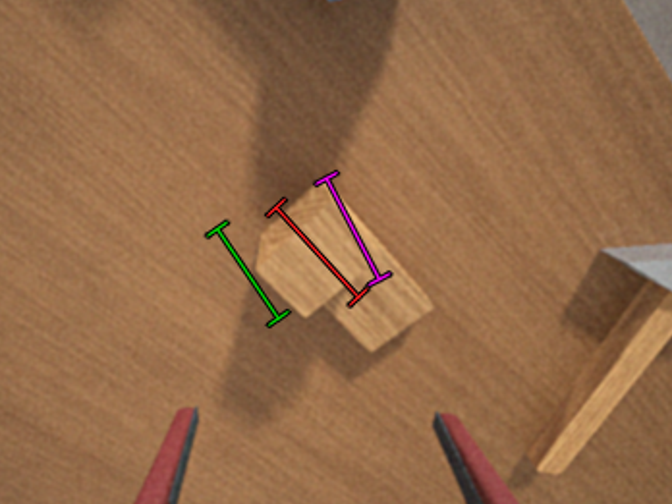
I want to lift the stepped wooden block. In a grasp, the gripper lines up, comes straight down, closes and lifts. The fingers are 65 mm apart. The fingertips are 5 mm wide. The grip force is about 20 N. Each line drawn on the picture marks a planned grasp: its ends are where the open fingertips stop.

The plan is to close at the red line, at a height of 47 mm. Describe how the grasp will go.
It's held firmly, and lifts cleanly.
